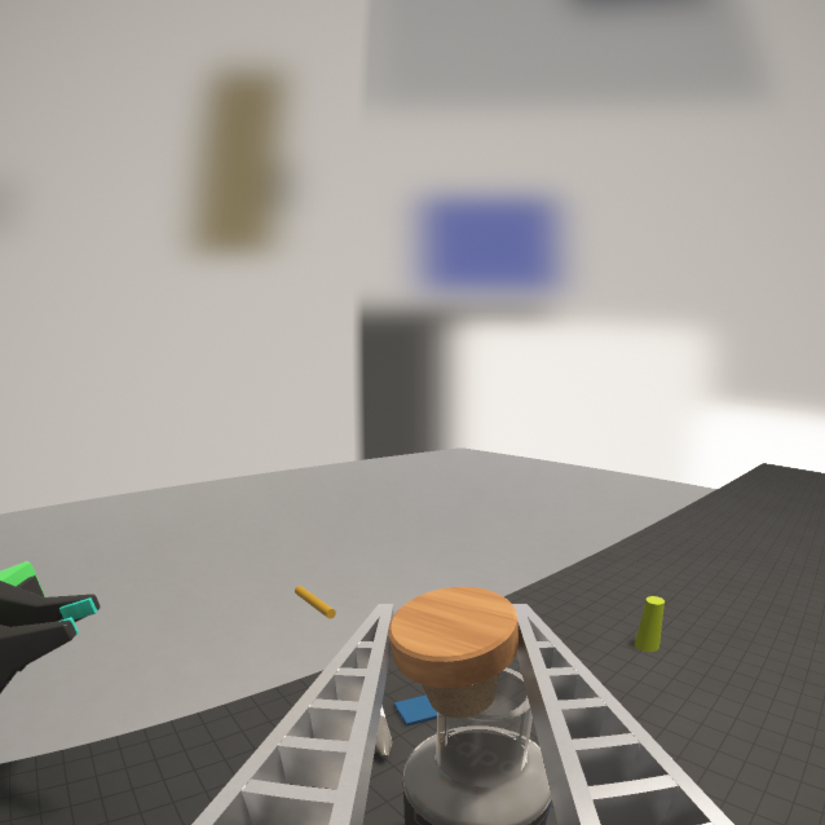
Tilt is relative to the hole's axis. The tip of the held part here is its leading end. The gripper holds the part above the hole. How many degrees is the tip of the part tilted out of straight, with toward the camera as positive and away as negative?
-7°

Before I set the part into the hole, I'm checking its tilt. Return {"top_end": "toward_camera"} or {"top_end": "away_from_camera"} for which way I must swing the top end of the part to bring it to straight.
{"top_end": "away_from_camera"}

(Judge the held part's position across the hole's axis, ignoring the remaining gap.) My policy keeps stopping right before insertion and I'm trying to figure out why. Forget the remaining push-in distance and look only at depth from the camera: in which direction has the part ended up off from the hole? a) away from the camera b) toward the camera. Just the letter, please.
b

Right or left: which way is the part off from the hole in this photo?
It's off to the left.

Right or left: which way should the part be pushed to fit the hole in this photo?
It should be pushed to the right.

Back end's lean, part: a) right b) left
b

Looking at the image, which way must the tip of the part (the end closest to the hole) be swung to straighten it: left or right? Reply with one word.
left

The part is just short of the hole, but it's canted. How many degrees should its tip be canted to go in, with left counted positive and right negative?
+7°
